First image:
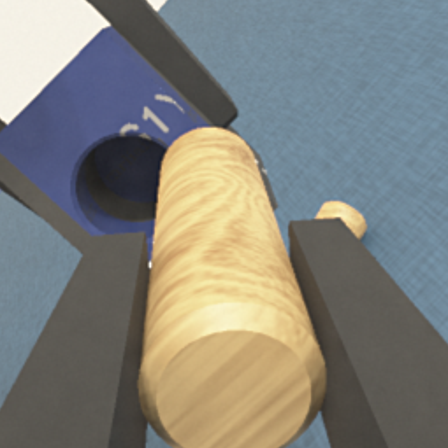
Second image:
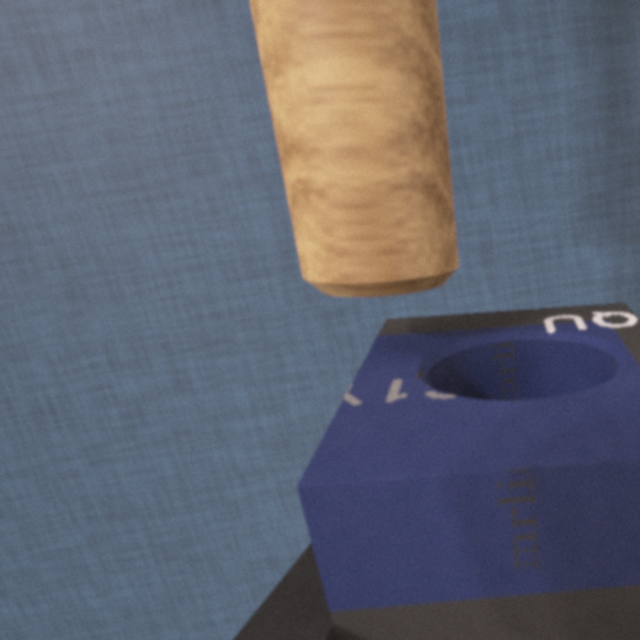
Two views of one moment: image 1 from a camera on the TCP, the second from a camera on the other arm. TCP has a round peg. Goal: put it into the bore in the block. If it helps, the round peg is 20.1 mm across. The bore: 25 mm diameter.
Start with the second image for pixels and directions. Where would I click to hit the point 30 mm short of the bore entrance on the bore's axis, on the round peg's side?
[505, 91]
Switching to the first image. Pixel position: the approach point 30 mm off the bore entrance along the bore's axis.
[114, 235]
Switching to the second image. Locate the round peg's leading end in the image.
[384, 285]
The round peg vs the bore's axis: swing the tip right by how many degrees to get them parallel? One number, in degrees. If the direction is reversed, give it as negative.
1
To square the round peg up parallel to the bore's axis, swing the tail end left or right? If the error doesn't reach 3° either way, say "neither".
neither
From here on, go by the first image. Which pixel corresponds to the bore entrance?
[130, 190]
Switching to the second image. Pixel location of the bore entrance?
[522, 360]
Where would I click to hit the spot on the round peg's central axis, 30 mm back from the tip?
[346, 10]
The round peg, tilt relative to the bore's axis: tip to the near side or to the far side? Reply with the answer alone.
Near side
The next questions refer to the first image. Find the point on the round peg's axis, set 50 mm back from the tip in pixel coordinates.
[220, 272]
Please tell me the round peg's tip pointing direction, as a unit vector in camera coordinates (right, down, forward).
[-0.06, -0.32, 0.94]
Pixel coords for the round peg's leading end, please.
[209, 171]
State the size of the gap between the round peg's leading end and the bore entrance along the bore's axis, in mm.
9.2 mm
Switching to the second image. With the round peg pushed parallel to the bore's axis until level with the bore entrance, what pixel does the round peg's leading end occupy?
[395, 352]
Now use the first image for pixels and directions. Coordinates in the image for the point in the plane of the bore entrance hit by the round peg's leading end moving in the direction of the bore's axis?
[208, 161]
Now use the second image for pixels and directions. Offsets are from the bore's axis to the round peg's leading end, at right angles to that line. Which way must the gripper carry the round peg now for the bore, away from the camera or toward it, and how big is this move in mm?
Toward the camera, 8.6 mm.
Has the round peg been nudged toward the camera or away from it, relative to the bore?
Away from it
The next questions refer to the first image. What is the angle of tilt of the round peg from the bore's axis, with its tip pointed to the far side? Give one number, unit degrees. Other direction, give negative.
-2
